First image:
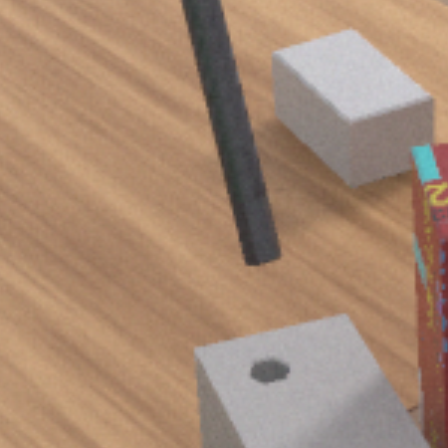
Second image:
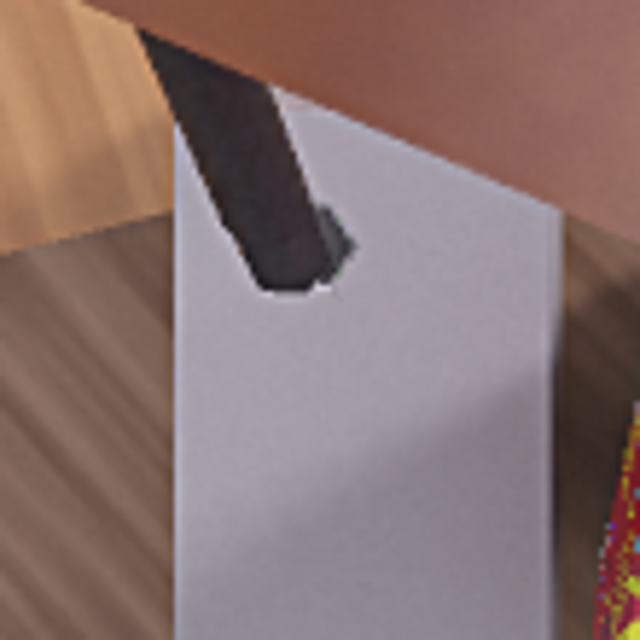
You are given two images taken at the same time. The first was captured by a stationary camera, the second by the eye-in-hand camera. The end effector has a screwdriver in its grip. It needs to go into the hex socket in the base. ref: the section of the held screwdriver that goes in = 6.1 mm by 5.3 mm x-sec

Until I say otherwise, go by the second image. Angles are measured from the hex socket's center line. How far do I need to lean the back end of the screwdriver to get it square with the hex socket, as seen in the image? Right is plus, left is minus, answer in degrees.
2°

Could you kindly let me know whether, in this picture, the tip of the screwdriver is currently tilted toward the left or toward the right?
The tip is tilted toward the right.

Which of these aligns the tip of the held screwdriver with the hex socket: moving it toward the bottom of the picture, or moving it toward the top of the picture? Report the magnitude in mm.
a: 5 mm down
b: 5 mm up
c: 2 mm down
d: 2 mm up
c

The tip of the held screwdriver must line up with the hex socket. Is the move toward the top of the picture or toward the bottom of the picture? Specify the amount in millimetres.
2 mm down

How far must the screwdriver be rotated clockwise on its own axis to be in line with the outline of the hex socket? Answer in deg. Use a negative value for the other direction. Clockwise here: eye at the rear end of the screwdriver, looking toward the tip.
0

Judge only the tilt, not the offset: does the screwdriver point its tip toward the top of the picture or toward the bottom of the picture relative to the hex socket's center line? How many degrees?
29° down

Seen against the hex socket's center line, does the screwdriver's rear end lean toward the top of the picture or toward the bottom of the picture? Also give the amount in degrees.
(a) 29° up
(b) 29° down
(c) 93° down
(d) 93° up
a

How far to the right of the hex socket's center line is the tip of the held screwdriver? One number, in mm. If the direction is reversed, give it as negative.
1

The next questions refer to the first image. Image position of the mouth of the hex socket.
(268, 369)

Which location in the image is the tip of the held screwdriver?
(264, 262)

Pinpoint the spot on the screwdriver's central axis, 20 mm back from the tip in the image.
(234, 137)

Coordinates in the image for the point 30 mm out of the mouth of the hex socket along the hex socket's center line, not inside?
(257, 210)

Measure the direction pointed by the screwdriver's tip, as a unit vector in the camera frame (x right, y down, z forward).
[0.24, 0.97, 0.04]

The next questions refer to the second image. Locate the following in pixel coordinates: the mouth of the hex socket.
(304, 244)

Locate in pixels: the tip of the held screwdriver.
(286, 259)

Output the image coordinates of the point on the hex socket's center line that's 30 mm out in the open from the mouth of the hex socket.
(252, 303)

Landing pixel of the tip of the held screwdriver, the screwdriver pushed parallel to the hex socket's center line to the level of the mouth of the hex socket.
(317, 225)

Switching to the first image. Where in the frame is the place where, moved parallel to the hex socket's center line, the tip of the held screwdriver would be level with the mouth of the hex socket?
(271, 363)

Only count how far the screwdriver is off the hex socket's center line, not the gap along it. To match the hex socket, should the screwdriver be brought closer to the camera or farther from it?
Closer

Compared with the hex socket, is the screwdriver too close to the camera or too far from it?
Too far
